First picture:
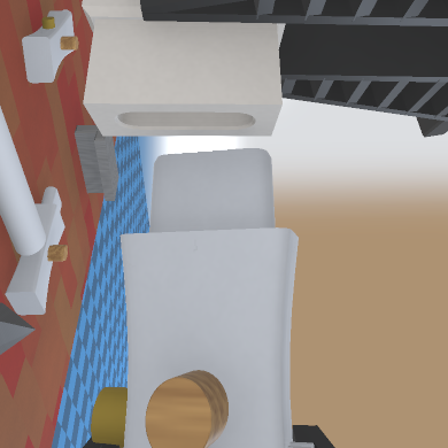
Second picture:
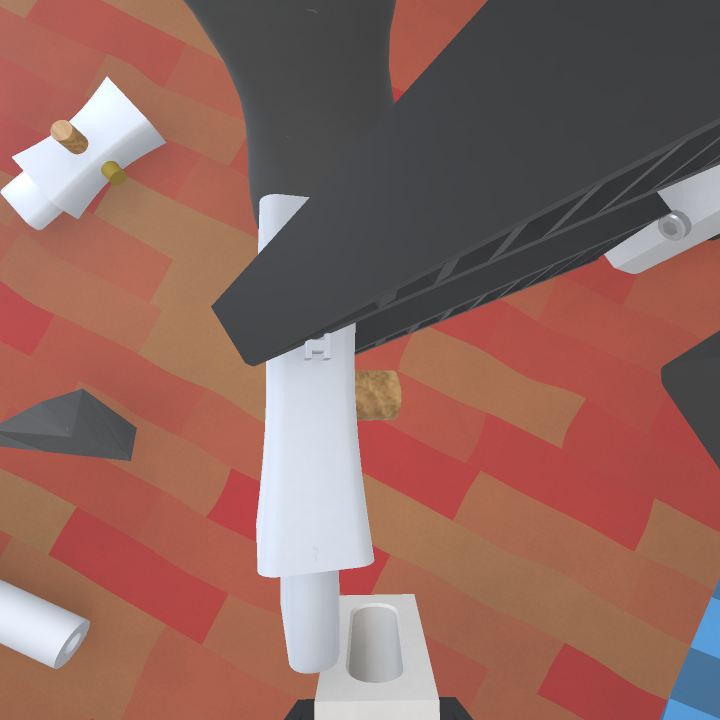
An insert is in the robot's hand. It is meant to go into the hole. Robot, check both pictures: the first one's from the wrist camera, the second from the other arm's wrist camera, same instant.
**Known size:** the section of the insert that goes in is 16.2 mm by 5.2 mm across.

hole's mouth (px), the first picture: [185, 121]
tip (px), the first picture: [212, 156]
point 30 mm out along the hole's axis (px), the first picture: [174, 427]
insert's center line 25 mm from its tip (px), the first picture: [210, 381]
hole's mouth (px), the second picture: [375, 636]
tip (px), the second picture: [307, 632]
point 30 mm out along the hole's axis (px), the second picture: [369, 387]
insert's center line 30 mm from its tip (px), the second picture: [305, 369]
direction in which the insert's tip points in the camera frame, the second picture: [0.02, 0.99, -0.11]
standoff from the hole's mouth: 2 mm
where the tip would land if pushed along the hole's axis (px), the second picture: [307, 653]
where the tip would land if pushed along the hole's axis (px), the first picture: [212, 140]
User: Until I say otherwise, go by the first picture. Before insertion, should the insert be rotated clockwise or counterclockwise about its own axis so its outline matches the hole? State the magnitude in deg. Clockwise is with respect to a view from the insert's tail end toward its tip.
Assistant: clockwise, 15°
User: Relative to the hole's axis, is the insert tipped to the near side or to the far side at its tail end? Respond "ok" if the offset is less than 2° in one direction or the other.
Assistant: ok
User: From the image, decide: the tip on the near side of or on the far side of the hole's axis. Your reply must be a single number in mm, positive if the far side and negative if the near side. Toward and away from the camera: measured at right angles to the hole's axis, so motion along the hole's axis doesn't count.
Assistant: 8
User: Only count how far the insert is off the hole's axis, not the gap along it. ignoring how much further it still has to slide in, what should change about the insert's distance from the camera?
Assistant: make it closer
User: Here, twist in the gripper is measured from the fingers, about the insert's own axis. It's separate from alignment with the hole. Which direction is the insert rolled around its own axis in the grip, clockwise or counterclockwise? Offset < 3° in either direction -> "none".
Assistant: counterclockwise
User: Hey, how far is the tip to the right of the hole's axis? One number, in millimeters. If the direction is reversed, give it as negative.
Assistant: 4
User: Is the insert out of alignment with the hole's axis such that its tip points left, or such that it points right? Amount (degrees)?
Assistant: 0°
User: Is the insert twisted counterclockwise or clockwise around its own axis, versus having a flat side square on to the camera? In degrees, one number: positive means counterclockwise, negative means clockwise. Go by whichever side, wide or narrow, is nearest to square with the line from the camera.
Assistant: 15
